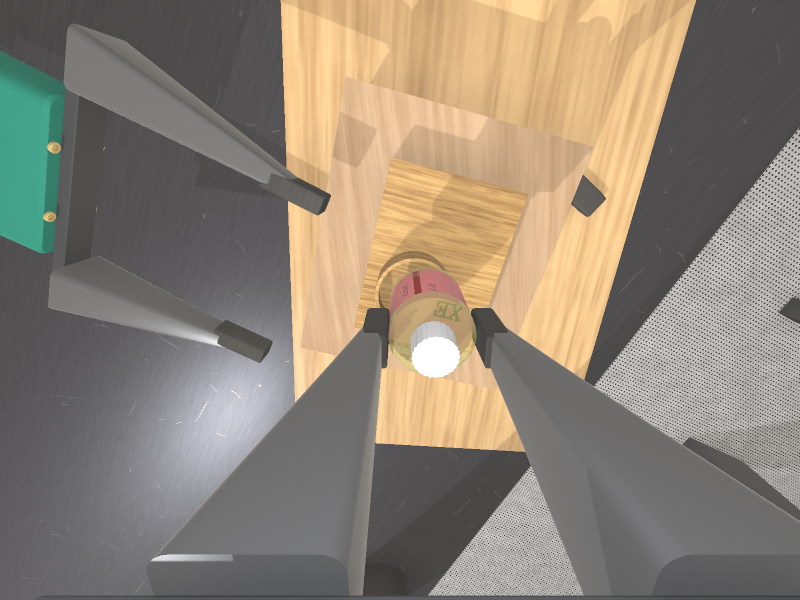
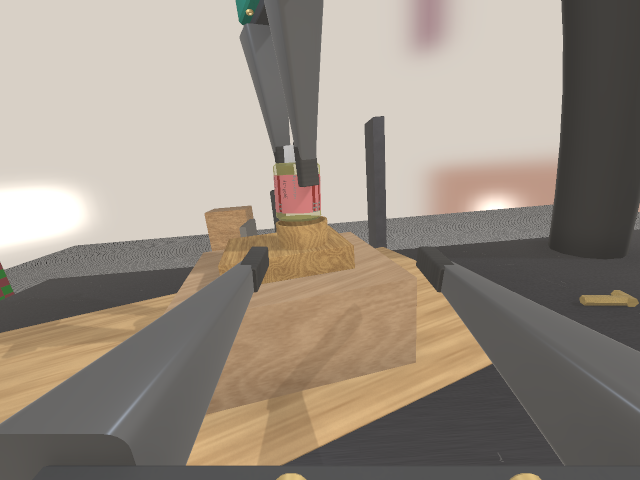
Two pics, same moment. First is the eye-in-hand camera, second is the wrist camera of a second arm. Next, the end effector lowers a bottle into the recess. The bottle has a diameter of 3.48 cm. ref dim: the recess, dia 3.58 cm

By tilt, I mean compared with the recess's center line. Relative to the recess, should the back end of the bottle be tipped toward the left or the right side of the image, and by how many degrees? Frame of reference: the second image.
Toward the left side, 3 degrees
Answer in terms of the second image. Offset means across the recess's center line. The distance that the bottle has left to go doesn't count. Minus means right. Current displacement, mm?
1.7 mm
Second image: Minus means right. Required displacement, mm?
-1.7 mm
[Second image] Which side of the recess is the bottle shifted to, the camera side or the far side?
The far side, 5.5 mm.
